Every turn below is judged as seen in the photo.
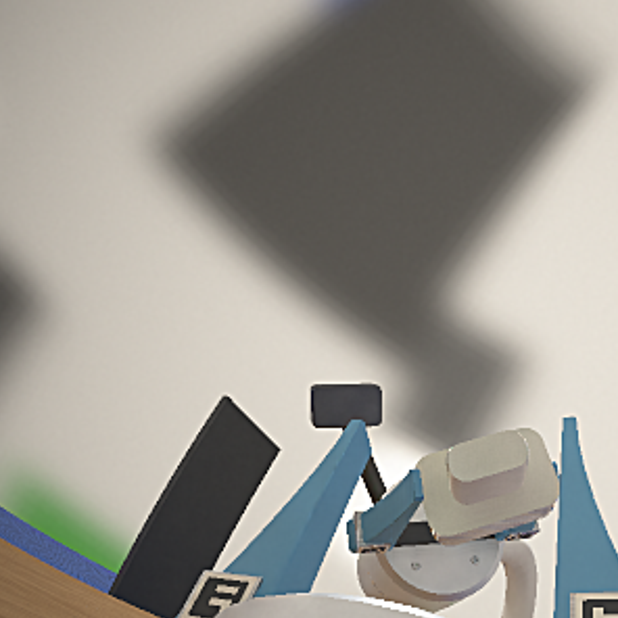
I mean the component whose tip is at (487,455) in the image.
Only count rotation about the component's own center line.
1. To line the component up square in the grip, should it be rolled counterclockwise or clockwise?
Clockwise
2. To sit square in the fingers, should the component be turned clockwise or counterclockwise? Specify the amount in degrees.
Clockwise, 8 degrees
